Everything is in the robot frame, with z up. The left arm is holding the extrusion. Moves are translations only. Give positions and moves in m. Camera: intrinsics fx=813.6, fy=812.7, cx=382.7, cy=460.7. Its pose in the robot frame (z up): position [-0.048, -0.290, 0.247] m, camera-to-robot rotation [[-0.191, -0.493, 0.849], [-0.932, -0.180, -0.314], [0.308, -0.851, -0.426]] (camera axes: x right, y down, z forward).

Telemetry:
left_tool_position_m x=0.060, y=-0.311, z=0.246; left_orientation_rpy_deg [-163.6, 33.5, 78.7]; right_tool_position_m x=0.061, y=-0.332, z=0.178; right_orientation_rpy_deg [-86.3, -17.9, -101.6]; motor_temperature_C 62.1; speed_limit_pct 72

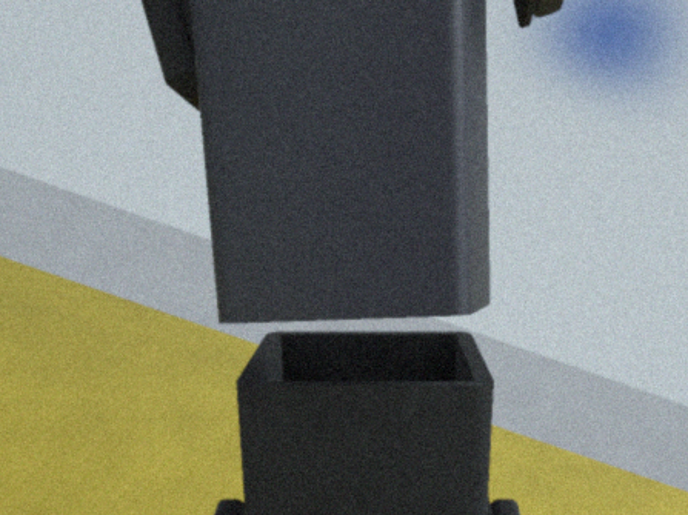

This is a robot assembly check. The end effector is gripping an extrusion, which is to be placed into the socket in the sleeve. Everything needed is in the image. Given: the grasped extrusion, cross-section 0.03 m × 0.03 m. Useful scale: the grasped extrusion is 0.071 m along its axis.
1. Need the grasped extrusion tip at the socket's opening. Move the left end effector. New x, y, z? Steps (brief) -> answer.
Now at x=0.060, y=-0.311, z=0.246
Move by x=0.016, y=-0.007, z=-0.011
x: 0.060 + 0.016 = 0.076
y: -0.311 - 0.007 = -0.318
z: 0.246 - 0.011 = 0.235
Answer: x=0.076, y=-0.318, z=0.235
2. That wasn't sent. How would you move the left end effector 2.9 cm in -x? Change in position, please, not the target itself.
x=-0.029, y=0.000, z=0.000
